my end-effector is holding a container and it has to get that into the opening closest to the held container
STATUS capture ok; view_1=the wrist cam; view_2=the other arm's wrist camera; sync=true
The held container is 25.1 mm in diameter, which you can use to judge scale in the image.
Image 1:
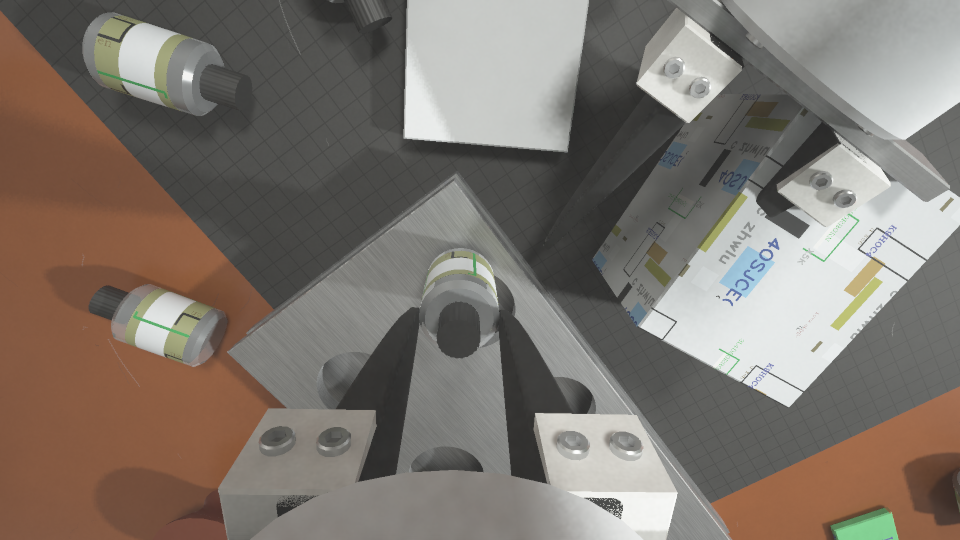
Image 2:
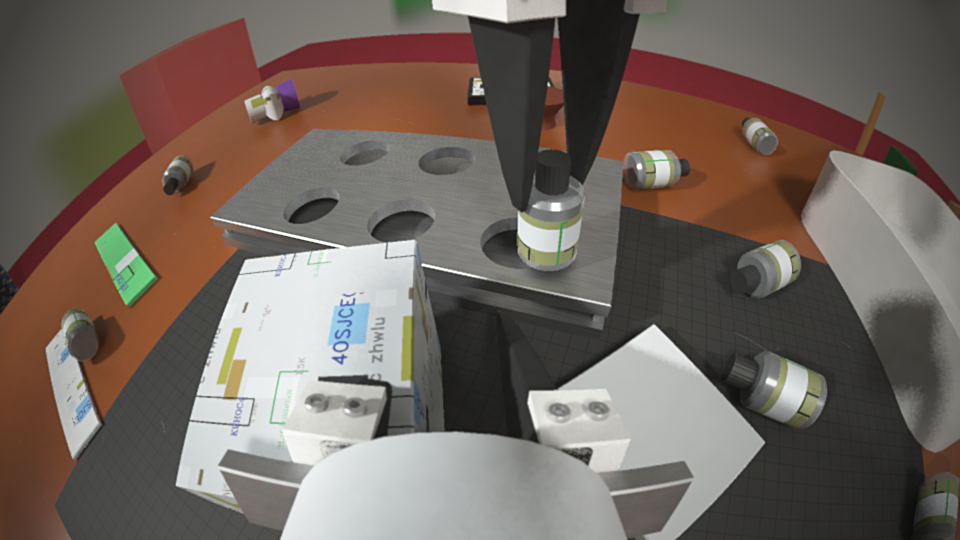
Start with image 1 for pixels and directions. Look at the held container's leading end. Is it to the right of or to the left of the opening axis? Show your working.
Leading end at (460,277), opening at (471,310)
Gap along the axis ≈ 1.6 mm
Pushed straight in, it lands at (460,276)
Its miss has a component of 13.2 px left
Scale that way ≈ 2.59 px/mm
Offset = 13.2 / 2.59 = 5.1 mm
Answer: Left
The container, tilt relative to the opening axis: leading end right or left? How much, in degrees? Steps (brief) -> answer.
Leading end at (460,277)
30 mm back along its center line: (459,313)
If it were straight, that would be at (456,313)
The difference has a component of 2.6 px right
At about 3.15 px/mm, that's 2.6 / 3.15 = 0.8 mm
Its back end leans asin(0.8 / 30) = 2° that way, so its leading end points left
Answer: Left, 2°
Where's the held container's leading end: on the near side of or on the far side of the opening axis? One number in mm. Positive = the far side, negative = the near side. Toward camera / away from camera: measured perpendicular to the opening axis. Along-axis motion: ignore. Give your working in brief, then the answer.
Image 1: leading end at (460,277), opening at (471,310)
Image 2: leading end at (546,252), opening at (518,241)
Let g be the gap along the axis, d the offset away from image 1's camera, and s the offset to the right in image 1
s ≈ -5.1 mm
In image 1 it looks -12.0 mm out along the axis: 0.44 g + 0.9 d + 0.03 s = -12.0
In image 2 it looks -4.4 mm out along the axis: 0.74 g + 0.54 d - 0.39 s = -4.4
Solving: g = 1.5 mm, d = -13.9 mm
Answer: -13.9
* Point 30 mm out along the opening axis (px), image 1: (470,350)
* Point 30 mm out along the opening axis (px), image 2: (520,185)
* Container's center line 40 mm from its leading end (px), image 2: (552,173)
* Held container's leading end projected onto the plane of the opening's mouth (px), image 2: (546,255)
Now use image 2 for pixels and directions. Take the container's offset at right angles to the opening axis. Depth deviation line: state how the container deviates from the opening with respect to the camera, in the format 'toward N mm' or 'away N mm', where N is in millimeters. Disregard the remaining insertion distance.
toward 7.7 mm
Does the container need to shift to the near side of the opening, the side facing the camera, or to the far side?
far
